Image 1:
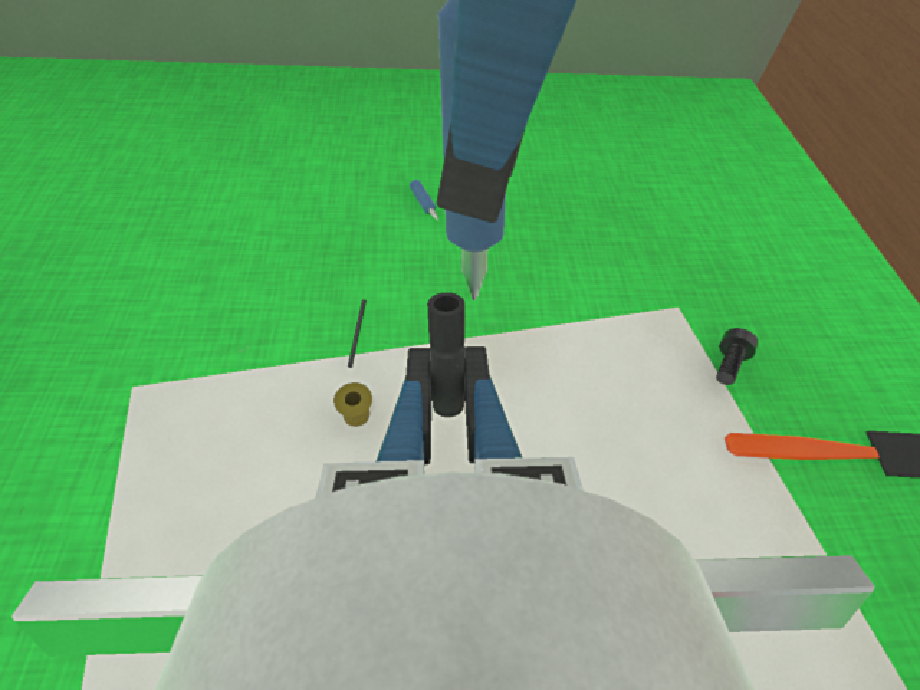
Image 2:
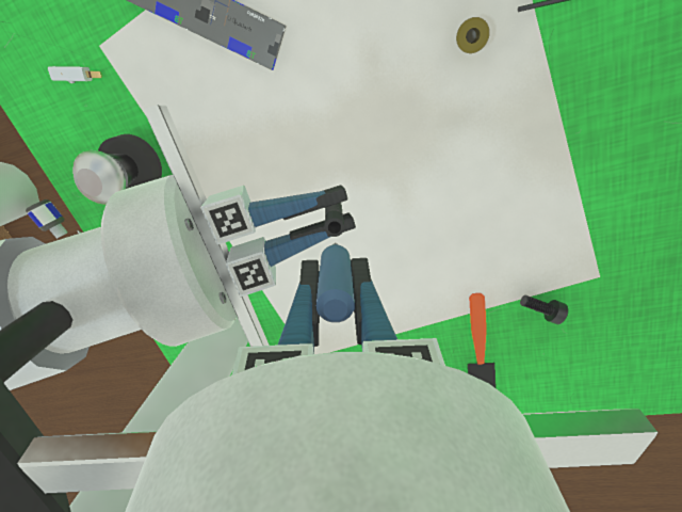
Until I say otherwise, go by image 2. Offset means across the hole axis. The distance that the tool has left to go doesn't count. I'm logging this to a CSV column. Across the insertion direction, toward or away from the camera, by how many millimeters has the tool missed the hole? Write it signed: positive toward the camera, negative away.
-5.9
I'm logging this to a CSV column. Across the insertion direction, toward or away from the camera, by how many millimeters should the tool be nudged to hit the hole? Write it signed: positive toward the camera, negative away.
5.9
